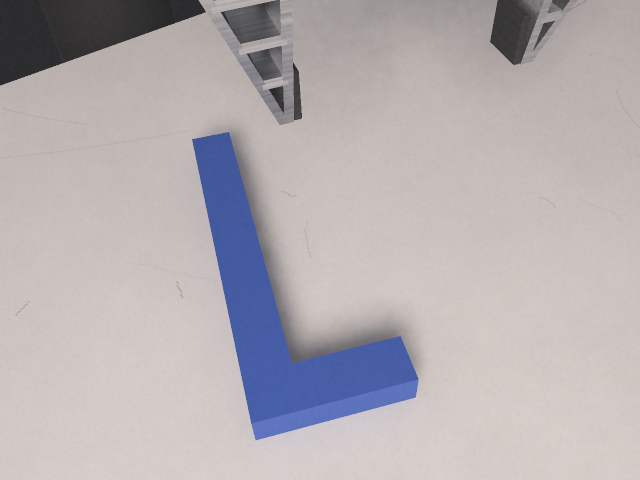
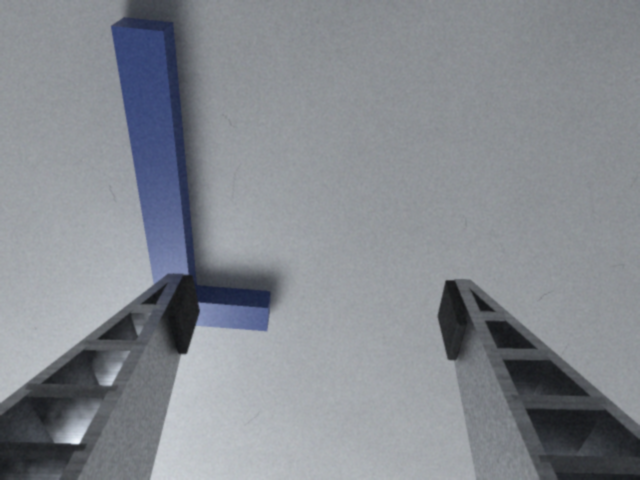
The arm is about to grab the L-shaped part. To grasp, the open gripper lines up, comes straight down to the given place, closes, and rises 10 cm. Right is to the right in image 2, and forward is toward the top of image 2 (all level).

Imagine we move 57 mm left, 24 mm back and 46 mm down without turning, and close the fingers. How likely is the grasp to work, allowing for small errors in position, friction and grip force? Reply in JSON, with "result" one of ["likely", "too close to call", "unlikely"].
{"result": "too close to call"}

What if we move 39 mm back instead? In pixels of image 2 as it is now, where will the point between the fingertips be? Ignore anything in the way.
(318, 384)

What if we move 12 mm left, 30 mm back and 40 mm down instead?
(289, 276)

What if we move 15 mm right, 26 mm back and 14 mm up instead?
(372, 400)
